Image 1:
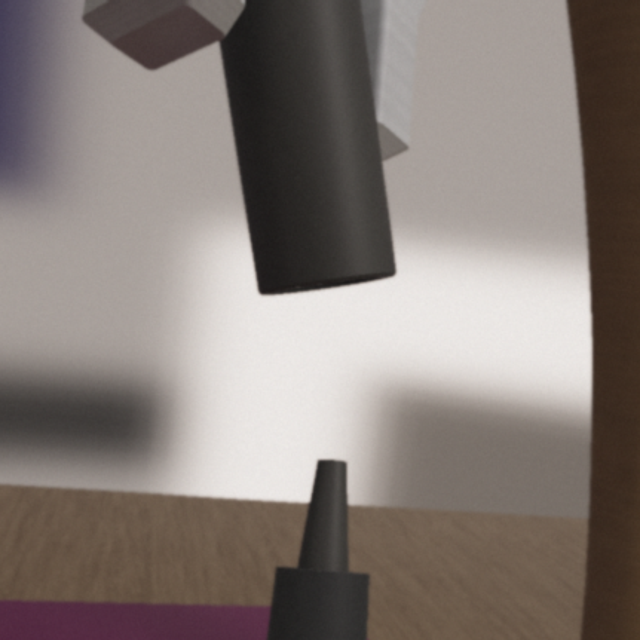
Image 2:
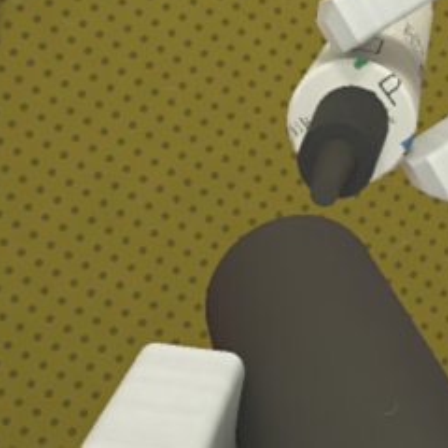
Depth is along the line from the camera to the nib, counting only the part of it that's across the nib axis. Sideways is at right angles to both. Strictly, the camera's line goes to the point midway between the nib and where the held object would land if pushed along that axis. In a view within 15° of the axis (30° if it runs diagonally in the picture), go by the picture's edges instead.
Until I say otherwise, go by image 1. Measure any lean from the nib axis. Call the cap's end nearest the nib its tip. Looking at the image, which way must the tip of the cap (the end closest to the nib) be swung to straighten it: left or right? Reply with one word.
left

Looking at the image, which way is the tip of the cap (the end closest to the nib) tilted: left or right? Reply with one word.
right

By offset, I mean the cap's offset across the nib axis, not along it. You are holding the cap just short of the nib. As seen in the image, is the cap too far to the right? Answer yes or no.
No

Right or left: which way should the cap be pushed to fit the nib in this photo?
It should be pushed to the right.

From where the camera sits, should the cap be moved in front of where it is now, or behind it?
in front

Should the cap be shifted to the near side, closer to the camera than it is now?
Yes

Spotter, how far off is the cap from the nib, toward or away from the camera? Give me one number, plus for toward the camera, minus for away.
-1.5 mm

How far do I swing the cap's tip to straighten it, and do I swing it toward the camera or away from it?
16.5°, toward the camera

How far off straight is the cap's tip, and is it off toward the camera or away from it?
16.5°, away from the camera
